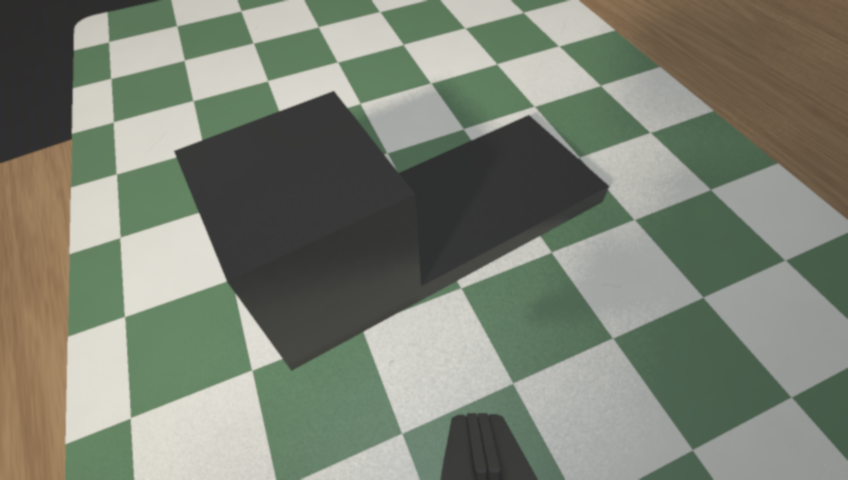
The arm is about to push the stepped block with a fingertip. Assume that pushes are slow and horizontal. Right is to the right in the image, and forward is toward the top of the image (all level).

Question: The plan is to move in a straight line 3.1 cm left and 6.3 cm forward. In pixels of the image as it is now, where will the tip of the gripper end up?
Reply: [370, 223]

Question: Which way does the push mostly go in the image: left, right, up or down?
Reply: up

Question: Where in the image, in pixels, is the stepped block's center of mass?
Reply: [357, 224]

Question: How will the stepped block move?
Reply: It slides along with almost no turn.

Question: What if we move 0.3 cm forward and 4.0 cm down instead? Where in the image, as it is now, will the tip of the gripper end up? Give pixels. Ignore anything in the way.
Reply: [468, 445]

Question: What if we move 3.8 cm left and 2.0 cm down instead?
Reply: [339, 443]

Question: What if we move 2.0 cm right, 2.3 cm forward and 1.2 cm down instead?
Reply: [536, 352]

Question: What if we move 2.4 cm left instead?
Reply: [379, 424]

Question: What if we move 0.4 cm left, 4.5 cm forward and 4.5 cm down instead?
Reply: [452, 332]

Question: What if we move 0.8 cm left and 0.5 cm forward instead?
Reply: [446, 403]

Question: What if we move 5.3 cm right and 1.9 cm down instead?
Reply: [662, 440]
